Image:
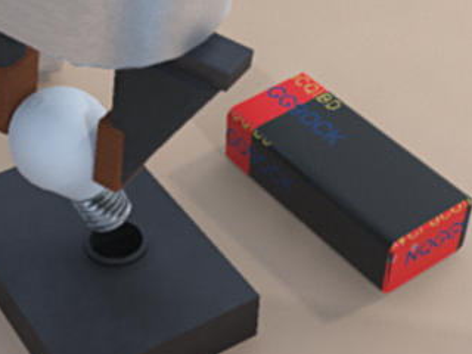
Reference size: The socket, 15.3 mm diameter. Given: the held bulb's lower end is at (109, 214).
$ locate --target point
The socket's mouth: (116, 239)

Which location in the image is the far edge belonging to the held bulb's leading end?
(109, 198)
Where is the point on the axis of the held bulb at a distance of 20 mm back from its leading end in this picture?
(78, 166)
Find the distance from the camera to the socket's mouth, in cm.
33.1 cm
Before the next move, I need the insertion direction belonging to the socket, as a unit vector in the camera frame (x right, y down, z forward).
[0.02, 0.72, 0.69]
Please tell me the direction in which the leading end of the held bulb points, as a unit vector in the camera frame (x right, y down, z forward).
[0.40, 0.66, 0.63]
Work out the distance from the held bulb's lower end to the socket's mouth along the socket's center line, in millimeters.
6.1
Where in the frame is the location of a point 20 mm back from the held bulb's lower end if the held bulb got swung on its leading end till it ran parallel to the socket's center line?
(106, 162)
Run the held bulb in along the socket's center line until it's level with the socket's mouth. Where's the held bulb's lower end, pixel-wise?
(110, 229)
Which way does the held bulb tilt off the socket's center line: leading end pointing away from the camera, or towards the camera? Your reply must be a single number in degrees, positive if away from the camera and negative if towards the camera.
-2
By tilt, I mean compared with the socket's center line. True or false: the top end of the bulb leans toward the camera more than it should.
False
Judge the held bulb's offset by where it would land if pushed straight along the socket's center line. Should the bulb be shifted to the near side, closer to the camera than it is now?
Yes
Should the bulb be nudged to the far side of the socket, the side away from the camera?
No
